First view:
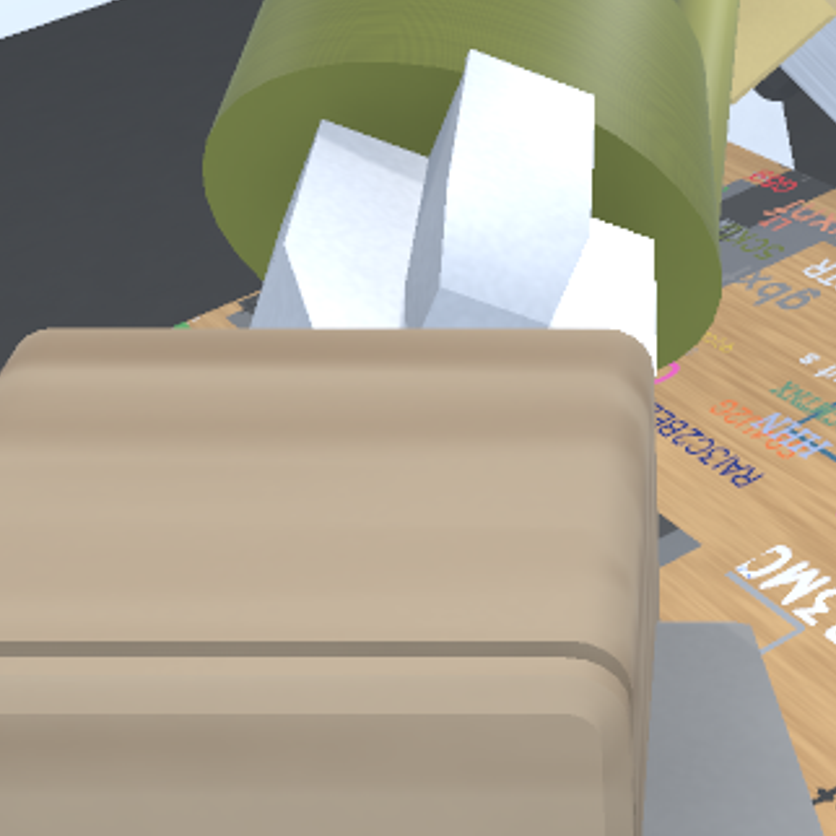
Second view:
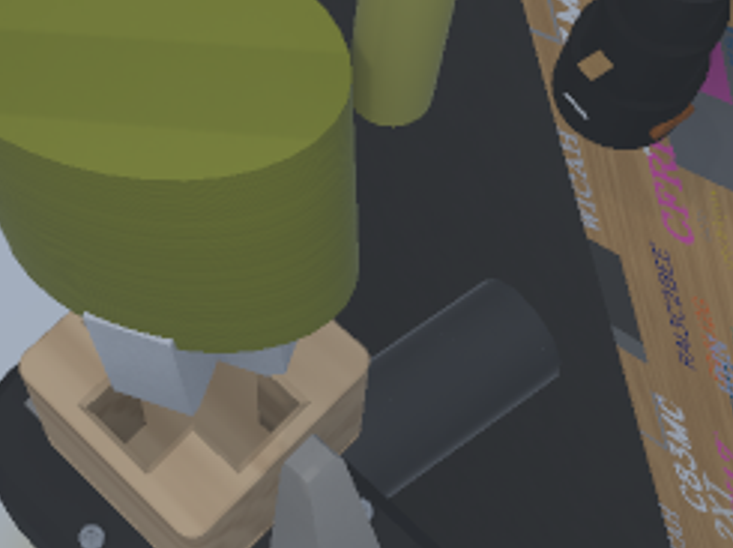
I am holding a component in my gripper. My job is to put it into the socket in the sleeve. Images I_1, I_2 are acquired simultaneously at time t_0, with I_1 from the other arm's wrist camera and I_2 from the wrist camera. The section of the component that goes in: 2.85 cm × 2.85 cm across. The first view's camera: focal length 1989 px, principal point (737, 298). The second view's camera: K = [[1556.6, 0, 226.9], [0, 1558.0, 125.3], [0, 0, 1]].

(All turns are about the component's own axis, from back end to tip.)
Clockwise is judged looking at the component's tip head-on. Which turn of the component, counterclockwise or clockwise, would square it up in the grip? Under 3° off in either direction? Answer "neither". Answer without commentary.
clockwise

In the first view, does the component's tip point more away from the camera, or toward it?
toward

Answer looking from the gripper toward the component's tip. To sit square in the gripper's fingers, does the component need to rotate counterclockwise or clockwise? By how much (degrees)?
counterclockwise, 23°

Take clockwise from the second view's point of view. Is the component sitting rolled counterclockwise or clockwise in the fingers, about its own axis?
clockwise

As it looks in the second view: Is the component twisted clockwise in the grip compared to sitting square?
yes
